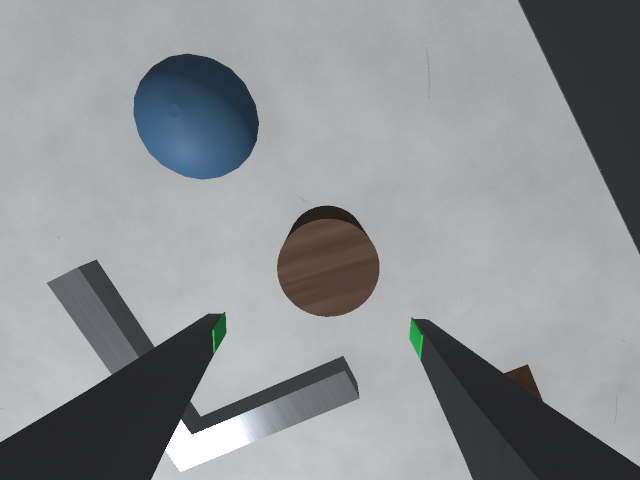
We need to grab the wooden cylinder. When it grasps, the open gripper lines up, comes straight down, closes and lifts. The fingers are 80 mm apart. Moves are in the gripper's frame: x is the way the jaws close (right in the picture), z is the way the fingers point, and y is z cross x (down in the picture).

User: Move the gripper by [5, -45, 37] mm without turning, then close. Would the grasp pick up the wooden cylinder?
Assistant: No

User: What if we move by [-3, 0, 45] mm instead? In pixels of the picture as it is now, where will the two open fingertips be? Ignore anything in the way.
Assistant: [243, 285] and [382, 289]

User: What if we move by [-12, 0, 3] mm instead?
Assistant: [200, 318] and [380, 323]

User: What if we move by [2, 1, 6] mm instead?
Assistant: [235, 317] and [411, 322]
